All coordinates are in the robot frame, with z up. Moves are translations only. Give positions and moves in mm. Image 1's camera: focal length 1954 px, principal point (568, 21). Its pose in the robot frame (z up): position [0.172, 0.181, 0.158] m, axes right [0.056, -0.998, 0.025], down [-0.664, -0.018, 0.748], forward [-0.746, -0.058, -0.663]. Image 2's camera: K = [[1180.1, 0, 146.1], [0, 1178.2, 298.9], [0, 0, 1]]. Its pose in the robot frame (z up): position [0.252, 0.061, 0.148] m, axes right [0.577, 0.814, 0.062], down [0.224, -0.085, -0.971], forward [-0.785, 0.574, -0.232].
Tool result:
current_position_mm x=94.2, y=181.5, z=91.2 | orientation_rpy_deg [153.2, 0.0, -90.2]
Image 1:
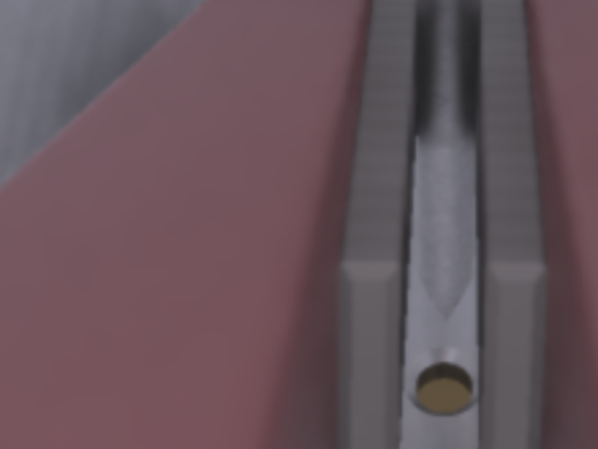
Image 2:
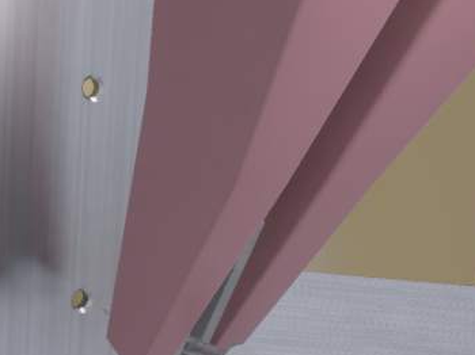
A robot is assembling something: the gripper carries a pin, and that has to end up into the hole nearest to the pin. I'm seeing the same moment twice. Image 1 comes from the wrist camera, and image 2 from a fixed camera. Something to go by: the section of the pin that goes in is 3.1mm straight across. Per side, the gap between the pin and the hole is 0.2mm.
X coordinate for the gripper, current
94.2 mm
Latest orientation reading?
[153.2, 0.0, -90.2]
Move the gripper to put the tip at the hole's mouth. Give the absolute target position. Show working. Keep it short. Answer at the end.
Now at x=94.2, y=181.5, z=91.2
Move by x=-7.2, y=0.0, z=0.0
x: 94.2 - 7.2 = 87.0
y: 181.5 + 0.0 = 181.5
z: 91.2 + 0.0 = 91.2
So: x=87.0, y=181.5, z=91.2
